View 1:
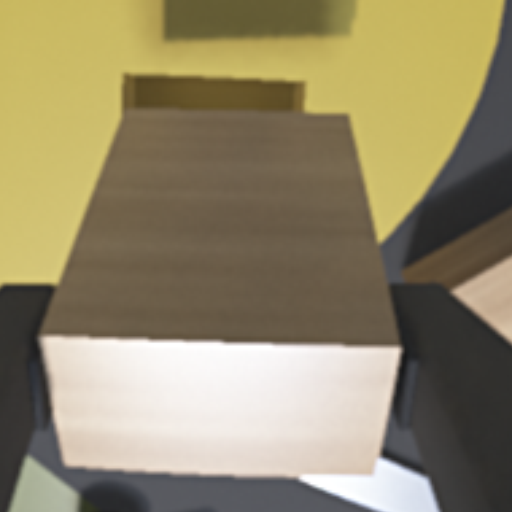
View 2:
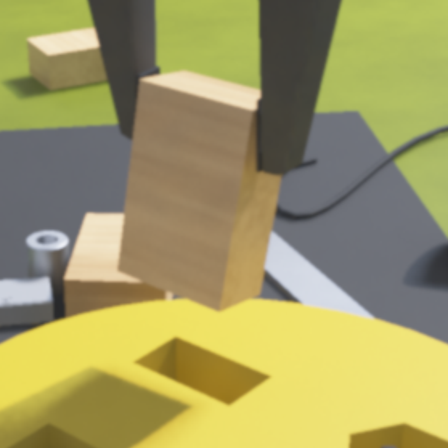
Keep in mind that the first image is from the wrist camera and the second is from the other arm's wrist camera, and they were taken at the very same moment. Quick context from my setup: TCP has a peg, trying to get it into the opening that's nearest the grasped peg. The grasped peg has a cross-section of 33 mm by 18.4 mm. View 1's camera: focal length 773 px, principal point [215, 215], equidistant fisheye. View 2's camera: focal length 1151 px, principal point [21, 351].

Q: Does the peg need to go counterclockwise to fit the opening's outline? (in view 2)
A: No

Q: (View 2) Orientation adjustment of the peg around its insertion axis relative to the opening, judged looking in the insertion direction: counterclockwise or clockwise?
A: clockwise

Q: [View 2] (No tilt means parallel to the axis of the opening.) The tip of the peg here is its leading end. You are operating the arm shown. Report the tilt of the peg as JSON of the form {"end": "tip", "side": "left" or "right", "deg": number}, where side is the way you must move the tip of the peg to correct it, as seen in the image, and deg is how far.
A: {"end": "tip", "side": "right", "deg": 7}

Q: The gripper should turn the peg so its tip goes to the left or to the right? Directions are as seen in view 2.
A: So the tip goes to the right.

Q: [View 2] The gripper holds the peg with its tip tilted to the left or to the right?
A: The tip is tilted to the left.

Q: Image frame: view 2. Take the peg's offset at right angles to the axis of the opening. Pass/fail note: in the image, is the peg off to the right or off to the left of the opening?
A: Off to the left

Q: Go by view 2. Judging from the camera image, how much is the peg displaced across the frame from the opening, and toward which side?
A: 4.0 mm toward the left

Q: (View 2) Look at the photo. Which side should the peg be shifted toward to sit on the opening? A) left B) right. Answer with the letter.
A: B

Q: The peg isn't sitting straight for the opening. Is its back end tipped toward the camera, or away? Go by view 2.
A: Away

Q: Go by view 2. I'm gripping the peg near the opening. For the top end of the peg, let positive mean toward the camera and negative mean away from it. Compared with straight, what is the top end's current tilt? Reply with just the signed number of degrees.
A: -6

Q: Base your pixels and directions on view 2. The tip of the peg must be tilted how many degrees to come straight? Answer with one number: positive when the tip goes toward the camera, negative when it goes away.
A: -6°

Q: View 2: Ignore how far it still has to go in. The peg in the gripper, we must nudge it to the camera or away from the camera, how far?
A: To the camera, 1.4 mm.

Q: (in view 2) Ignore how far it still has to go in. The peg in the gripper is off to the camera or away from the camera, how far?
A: Away from the camera, 1.4 mm.
